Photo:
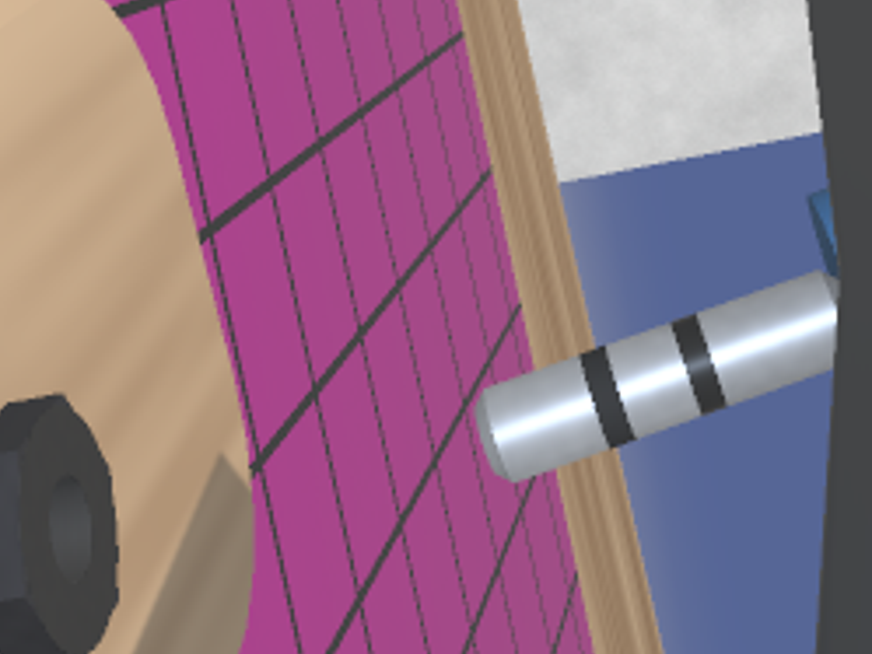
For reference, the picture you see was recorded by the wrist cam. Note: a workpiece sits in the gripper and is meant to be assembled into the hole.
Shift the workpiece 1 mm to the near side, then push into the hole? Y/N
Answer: No. Swing the workpiece's tail end 9° toward the bottom of the picture and 6° to the near side, pivoting on its tip. Then make that move, and push it straight in.

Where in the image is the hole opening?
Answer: (70,528)

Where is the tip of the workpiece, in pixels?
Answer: (485,440)

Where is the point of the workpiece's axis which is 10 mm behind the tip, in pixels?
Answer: (745,347)

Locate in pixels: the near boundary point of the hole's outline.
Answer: (49,532)

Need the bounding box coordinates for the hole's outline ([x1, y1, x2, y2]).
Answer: [48, 474, 91, 583]

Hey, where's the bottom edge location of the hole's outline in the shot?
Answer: (75,583)

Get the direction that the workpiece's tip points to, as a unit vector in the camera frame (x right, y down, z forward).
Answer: [-0.94, 0.32, -0.06]

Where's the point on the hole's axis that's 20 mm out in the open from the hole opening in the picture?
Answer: (610,427)

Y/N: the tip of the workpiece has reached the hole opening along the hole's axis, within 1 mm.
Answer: no

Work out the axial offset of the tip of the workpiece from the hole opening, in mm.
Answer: 15 mm

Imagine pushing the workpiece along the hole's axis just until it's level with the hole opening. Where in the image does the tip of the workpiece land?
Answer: (82,516)
